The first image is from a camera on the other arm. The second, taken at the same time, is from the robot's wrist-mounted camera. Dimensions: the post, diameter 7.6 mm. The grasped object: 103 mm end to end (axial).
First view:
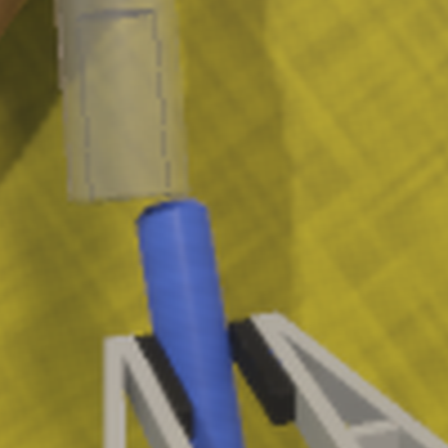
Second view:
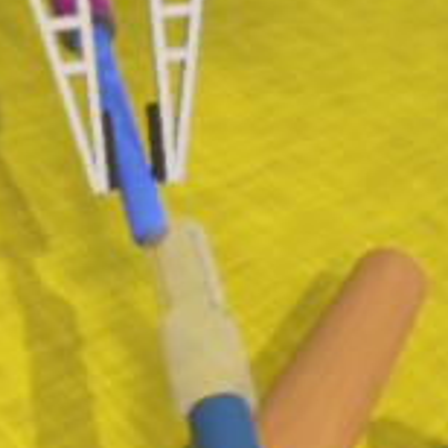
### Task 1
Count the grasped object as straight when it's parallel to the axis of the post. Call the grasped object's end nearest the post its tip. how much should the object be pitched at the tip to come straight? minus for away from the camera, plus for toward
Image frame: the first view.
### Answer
+7°
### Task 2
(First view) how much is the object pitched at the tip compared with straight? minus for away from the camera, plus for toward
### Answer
-7°
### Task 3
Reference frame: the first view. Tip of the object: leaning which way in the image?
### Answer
Left
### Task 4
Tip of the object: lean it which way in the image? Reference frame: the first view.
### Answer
Right
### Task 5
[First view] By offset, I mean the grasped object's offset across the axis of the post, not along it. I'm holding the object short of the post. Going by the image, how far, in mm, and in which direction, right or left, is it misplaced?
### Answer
4.0 mm, left
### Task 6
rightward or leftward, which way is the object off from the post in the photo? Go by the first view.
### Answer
leftward
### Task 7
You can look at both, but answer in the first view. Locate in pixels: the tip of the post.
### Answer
[169, 203]
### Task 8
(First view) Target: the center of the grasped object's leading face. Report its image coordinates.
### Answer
[129, 199]
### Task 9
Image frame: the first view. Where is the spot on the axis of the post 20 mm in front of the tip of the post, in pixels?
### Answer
[138, 18]
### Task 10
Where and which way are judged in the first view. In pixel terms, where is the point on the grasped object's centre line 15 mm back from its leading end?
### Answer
[119, 55]
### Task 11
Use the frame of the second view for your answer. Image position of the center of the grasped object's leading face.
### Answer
[173, 240]
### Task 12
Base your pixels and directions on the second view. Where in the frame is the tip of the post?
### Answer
[152, 239]
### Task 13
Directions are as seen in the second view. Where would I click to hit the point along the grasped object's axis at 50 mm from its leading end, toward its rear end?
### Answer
[224, 441]
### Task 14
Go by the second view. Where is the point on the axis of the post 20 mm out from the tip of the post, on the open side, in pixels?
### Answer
[176, 320]
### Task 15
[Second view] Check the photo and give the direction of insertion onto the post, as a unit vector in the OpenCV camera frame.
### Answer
[-0.12, -0.75, 0.65]
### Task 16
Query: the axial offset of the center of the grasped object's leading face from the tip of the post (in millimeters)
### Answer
1.0 mm
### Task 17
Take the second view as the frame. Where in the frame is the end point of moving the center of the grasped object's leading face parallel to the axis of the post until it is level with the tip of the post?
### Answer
[172, 236]
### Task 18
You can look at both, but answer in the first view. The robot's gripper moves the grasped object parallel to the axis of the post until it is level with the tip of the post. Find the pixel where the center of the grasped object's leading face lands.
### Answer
[131, 209]
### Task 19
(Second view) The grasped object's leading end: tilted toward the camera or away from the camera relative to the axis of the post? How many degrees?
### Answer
away, 8°
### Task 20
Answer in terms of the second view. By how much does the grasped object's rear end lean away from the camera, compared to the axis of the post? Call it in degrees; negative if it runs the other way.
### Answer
-8
